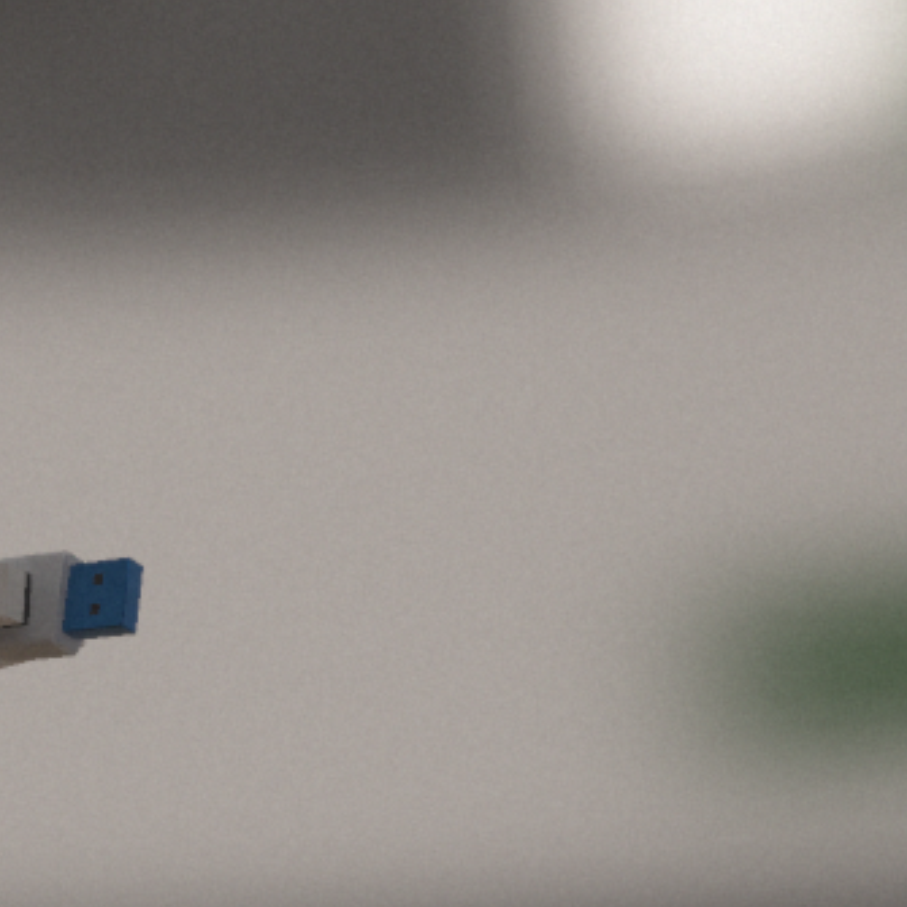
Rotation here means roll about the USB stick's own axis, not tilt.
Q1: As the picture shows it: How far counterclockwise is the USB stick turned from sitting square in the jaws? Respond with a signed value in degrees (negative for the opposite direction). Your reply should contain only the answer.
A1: -7
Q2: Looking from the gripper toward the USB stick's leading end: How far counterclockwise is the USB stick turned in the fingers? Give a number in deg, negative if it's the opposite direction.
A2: 7
